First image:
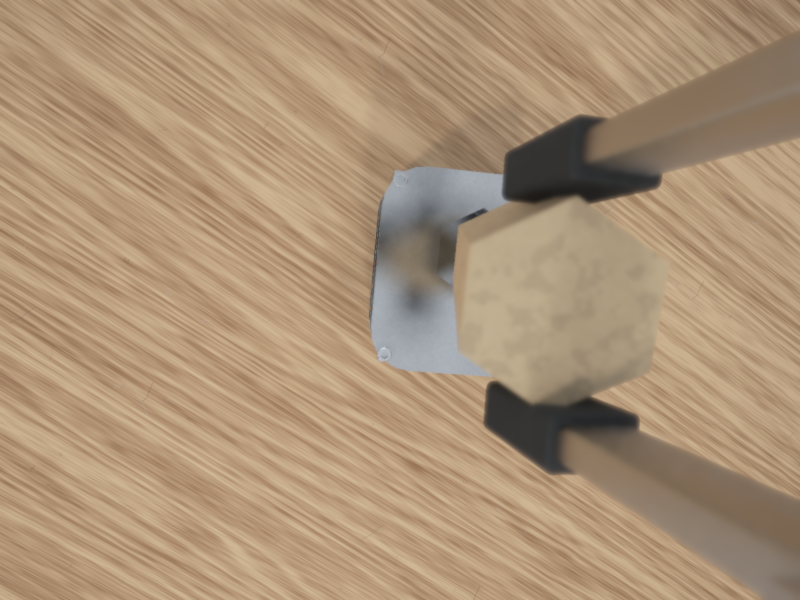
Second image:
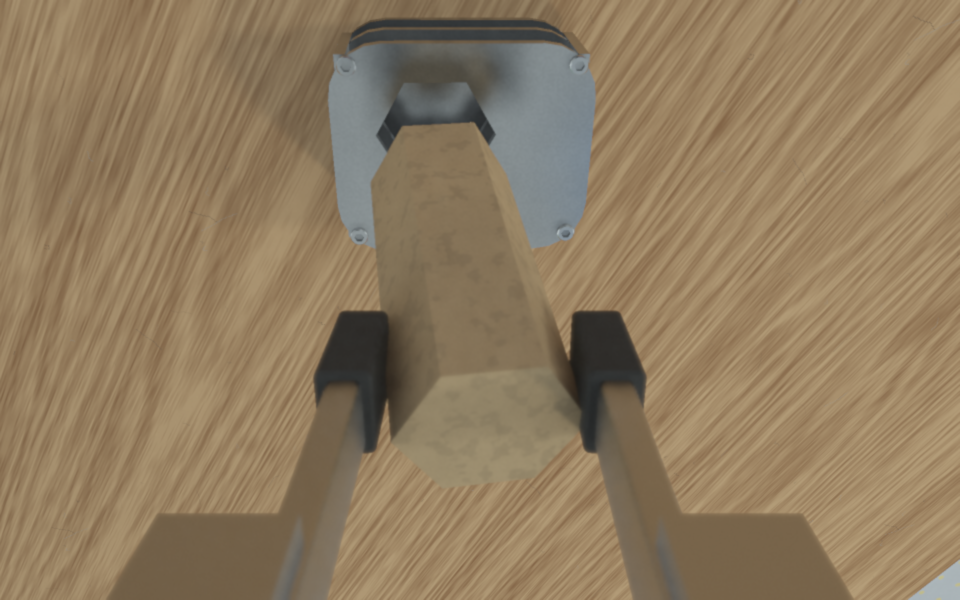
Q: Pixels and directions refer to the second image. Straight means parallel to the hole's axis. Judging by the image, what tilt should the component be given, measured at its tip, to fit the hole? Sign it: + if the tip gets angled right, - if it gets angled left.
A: 4°
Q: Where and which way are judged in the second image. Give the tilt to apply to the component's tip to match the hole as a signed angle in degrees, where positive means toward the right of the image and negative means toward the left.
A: +4°
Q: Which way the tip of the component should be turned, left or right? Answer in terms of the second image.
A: It should be turned to the right.
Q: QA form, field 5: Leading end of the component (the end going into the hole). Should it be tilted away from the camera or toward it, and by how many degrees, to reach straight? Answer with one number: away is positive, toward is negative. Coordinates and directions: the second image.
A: 10°
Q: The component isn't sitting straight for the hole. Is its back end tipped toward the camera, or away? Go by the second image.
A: Away
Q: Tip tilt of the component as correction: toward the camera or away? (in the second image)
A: As correction, the tip should be tilted 10° away from the camera.
